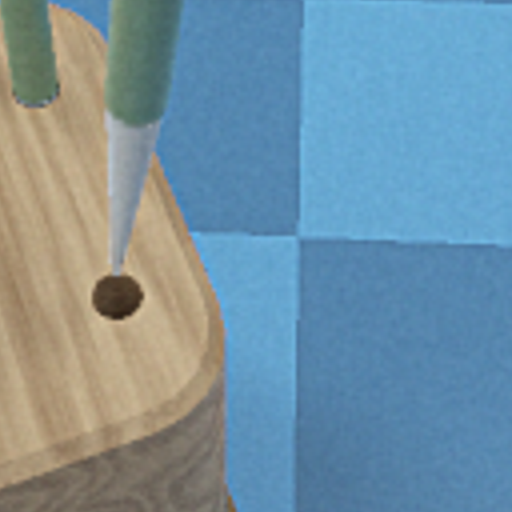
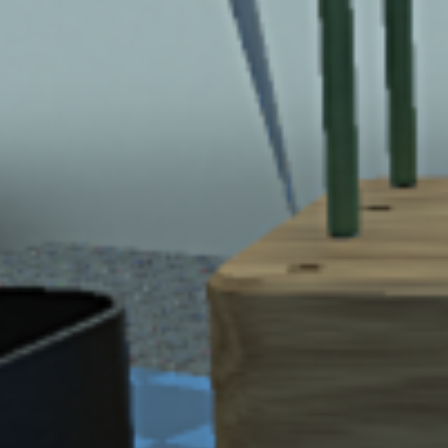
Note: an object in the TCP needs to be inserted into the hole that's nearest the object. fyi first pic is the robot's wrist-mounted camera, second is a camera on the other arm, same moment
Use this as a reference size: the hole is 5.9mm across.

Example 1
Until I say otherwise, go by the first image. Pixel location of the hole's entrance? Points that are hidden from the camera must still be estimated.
(117, 296)
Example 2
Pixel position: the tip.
(116, 272)
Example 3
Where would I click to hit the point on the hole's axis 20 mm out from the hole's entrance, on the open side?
(108, 206)
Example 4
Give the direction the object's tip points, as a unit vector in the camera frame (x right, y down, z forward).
[-0.06, 0.47, 0.88]
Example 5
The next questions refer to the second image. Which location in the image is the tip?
(295, 215)
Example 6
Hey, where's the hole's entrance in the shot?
(305, 268)
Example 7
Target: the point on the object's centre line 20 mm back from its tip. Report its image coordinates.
(264, 90)
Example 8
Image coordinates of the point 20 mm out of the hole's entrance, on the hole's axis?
(300, 140)
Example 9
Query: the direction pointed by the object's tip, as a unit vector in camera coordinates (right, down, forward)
[0.24, 0.95, 0.19]
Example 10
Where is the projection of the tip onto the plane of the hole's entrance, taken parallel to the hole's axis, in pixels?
(297, 268)
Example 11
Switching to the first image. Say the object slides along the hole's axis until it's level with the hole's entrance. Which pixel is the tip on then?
(119, 307)
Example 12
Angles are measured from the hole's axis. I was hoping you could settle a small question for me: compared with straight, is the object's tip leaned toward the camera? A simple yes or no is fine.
No
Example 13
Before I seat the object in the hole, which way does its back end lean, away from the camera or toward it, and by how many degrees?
Toward the camera, by 10 degrees.
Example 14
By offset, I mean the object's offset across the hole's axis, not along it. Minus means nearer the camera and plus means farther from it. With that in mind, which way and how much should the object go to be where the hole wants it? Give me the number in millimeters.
+1.4 mm
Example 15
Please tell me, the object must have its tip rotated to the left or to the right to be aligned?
To the right.
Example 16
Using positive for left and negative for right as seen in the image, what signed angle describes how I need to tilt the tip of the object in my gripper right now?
-4°
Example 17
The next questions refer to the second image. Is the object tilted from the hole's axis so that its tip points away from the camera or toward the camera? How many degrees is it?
1° toward
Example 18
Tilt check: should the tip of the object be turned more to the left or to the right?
left
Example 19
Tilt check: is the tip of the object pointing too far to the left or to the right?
right
